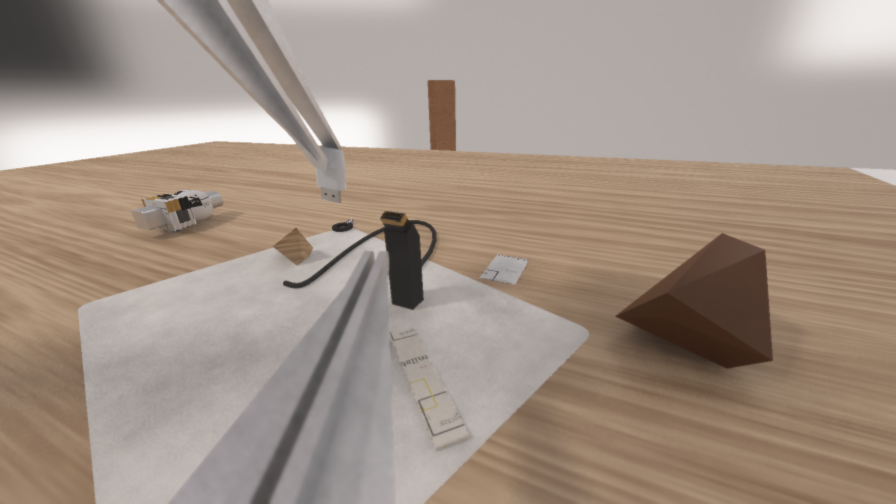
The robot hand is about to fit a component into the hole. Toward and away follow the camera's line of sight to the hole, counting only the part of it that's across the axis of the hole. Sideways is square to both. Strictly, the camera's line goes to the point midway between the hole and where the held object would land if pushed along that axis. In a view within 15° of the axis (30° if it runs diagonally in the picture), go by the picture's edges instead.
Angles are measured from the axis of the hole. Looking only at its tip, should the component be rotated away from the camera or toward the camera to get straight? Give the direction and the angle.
Away from the camera, 15°

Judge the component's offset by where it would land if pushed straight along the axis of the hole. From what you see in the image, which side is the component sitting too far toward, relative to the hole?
The left

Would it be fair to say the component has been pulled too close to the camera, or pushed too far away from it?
pushed

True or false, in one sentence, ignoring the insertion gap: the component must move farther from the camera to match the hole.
False, it must not move farther from the camera.

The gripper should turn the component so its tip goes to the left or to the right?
So the tip goes to the right.

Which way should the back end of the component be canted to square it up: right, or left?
It should be canted left.
